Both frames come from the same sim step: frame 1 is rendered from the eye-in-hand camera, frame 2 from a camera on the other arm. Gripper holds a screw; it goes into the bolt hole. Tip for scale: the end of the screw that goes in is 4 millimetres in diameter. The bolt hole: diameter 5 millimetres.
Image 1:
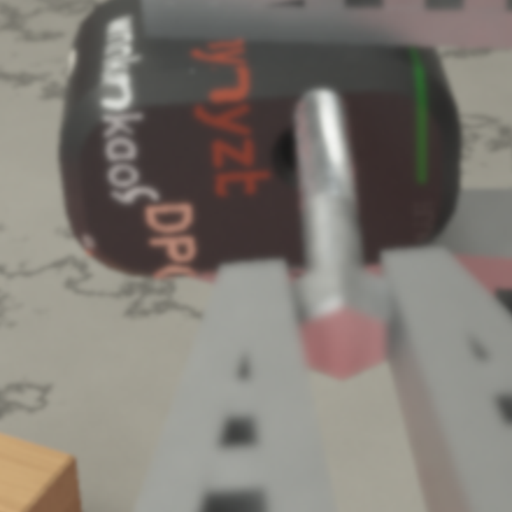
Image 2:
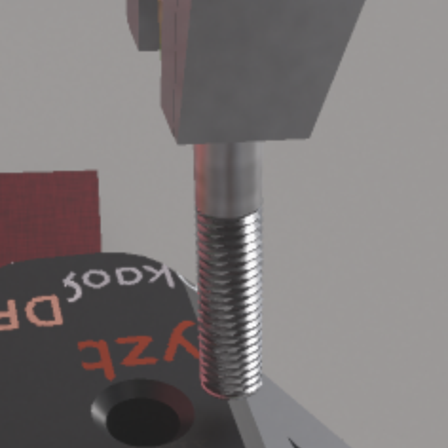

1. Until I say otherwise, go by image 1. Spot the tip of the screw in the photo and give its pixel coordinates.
(320, 110)

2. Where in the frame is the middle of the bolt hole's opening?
(312, 156)

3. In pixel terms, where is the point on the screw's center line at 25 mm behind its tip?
(339, 320)

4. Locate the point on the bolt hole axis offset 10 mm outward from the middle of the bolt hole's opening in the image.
(323, 224)

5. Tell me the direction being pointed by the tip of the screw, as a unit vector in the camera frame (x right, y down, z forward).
[0.04, -0.54, 0.84]

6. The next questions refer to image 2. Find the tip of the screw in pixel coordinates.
(230, 382)

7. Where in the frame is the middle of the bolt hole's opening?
(142, 411)

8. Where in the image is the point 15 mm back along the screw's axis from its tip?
(228, 182)

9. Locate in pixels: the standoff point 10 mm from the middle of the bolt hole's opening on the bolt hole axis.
(145, 291)

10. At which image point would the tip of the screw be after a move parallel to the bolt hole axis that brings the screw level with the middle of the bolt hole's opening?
(228, 410)

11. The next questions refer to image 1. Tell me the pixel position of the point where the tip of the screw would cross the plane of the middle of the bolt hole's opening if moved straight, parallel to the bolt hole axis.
(317, 96)

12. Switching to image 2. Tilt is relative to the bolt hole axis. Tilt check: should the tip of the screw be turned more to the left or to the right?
left

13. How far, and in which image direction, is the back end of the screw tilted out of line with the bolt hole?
4° to the left

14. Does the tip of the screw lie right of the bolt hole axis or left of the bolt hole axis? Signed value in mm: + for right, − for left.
6

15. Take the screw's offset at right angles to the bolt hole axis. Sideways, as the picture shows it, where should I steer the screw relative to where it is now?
Further left

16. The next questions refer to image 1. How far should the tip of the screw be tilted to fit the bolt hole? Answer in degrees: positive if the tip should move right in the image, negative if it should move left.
-3°

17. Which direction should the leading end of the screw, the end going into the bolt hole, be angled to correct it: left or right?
left
